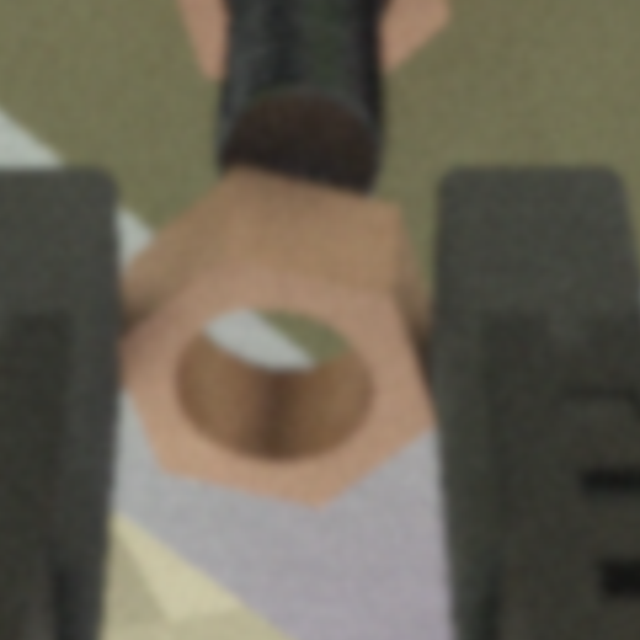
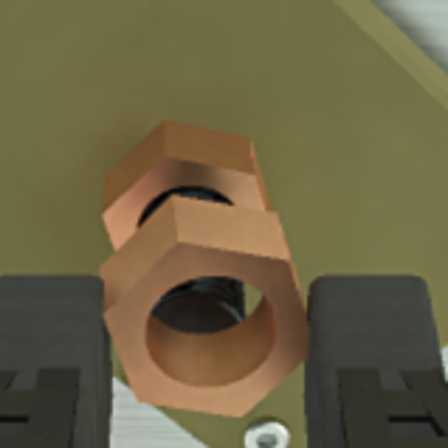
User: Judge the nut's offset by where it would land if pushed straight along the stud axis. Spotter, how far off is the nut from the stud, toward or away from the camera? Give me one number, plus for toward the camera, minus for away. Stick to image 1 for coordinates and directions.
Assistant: -6.2 mm
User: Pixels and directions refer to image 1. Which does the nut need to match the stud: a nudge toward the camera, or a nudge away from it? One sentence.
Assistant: It needs a nudge toward the camera.
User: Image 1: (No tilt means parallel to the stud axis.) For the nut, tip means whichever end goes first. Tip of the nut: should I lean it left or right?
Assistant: Left.
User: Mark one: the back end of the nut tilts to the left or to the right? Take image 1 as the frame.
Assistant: left
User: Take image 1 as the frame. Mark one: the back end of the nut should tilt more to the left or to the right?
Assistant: right
